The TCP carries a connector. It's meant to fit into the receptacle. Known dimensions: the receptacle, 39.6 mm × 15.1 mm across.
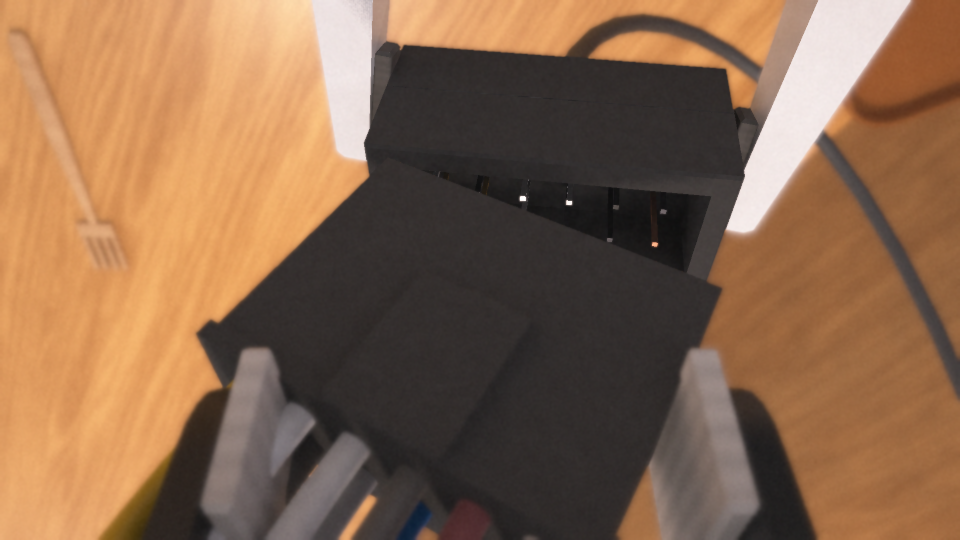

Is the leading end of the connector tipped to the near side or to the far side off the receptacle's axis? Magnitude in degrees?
Near side, 1°
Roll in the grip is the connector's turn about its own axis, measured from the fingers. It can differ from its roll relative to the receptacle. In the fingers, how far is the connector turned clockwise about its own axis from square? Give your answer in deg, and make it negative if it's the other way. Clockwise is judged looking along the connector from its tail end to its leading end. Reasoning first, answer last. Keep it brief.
Across its leading end, its midline runs from (395, 202) to (706, 331)
Square in the fingers, that would run from (395, 202) to (706, 331)
So it's rolled about 0°
Answer: 0
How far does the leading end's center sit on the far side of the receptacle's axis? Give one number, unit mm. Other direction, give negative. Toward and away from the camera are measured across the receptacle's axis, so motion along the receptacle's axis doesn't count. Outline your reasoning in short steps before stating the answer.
Leading end at (538, 261), receptacle at (543, 225)
Gap along the axis ≈ 12.6 mm
Pushed straight in, it lands at (546, 187)
Its miss has a component of 37.8 px to the near side
Scale that way ≈ 5.78 px/mm
Offset = 37.8 / 5.78 = 6.5 mm
Answer: -6.5
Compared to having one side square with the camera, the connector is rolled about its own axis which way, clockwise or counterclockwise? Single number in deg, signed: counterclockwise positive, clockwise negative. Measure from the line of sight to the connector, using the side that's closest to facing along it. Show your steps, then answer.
Across its leading end, its midline runs from (395, 202) to (706, 331)
Square to the camera, that would run from (398, 163) to (682, 362)
So it's rolled about 20° counterclockwise
Answer: 20
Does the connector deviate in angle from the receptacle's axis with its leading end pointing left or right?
Right
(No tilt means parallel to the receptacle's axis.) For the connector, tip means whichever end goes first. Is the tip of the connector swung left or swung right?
It's swung right.
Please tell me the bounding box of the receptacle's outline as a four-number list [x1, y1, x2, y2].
[390, 167, 711, 279]
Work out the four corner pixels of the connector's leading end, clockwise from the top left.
(389, 155), (724, 285), (691, 370), (400, 243)
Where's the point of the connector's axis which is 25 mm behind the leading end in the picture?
(415, 435)
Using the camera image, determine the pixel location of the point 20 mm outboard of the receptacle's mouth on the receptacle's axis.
(529, 348)
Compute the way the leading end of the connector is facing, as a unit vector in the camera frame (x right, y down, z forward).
[0.50, -0.65, 0.57]
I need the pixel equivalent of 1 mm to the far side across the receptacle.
5.5
